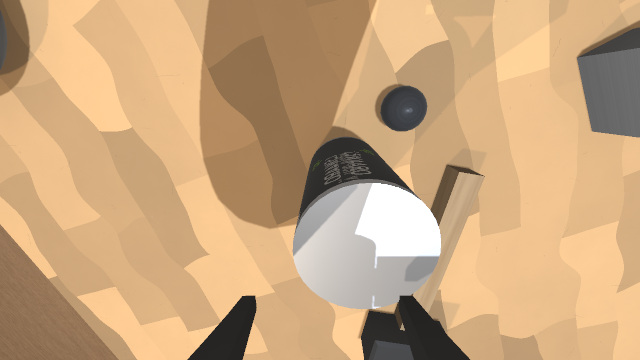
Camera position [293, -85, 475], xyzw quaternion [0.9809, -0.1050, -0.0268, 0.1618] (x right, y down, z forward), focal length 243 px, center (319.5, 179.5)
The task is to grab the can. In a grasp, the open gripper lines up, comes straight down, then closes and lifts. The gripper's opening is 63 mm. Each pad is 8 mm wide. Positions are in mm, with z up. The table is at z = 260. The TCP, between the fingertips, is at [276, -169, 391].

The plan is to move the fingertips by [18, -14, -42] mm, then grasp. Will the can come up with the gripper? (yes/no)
no

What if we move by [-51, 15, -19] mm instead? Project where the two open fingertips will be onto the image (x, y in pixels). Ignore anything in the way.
[162, 265] and [284, 265]

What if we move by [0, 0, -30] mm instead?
[270, 258] and [383, 258]
